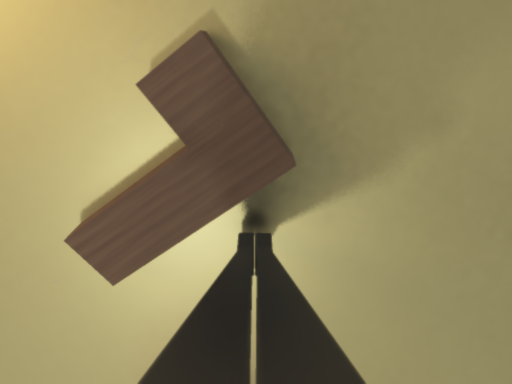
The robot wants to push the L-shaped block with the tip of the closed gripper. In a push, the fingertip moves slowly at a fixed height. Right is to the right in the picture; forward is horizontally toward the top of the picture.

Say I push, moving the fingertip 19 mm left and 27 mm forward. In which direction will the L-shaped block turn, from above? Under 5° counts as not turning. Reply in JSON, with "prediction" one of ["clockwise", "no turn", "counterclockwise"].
{"prediction": "counterclockwise"}
